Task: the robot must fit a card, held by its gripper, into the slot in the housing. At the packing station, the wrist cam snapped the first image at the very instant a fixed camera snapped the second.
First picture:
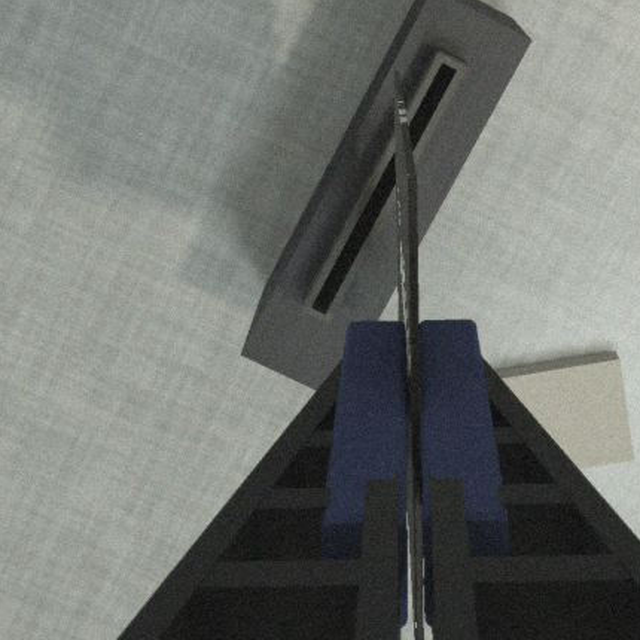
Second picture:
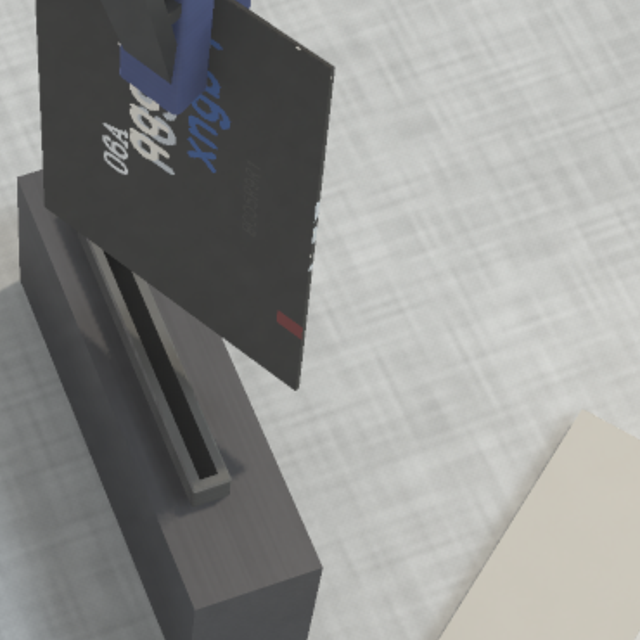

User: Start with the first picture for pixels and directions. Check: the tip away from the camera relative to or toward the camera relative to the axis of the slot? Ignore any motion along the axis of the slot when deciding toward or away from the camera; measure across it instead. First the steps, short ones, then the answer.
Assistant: The first picture: tip at (398, 214), slot at (382, 191)
The second picture: tip at (168, 295), slot at (147, 332)
Let g be the gap along the axis, d the offset away from the first picture's camera, and s the offset to the right in the first picture
s ≈ 3.3 mm
In the first picture it looks 4.0 mm out along the axis: 0.29 g + 0.96 d - 0.03 s = 4.0
In the second picture it looks 6.2 mm out along the axis: 0.47 g - 0.58 d + 0.66 s = 6.2
Solving: g = 10.1 mm, d = 1.2 mm
Answer: away

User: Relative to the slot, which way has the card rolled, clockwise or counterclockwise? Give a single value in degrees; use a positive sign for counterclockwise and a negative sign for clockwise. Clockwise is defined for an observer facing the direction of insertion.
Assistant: 28

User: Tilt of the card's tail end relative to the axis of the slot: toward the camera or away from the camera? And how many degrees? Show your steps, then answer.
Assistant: Tip at (398, 214)
50 mm back along its center line: (406, 310)
If it were straight, that would be at (396, 327)
The difference has a component of 17.6 px toward the camera
At about 6.78 px/mm, that's 17.6 / 6.78 = 2.6 mm
Its tail end leans asin(2.6 / 50) = 3° that way, so its tip points away from the camera
Answer: 3 degrees toward

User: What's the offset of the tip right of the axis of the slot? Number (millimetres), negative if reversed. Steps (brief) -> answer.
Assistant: Tip at (398, 214), slot at (382, 191)
Gap along the axis ≈ 10.0 mm
Pushed straight in, it lands at (398, 198)
Its miss has a component of 17.0 px right
Scale that way ≈ 5.09 px/mm
Offset = 17.0 / 5.09 = 3.3 mm
Answer: 3.3

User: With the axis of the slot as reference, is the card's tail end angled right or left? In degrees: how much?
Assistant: 1 degree right
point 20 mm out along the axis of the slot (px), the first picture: (379, 224)
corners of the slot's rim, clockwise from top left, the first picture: (442, 62), (457, 70), (325, 314), (311, 307)
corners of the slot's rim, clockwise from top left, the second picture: (80, 198), (98, 193), (218, 474), (199, 480)
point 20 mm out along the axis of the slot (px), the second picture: (151, 274)
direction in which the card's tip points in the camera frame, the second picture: [0.05, 0.52, 0.85]
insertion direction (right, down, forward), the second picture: [0.04, 0.48, 0.88]
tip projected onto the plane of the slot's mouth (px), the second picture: (166, 324)

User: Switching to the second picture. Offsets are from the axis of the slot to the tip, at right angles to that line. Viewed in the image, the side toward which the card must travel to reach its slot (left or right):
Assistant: Left

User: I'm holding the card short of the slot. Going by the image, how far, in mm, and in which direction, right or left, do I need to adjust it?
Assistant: 3.1 mm, left
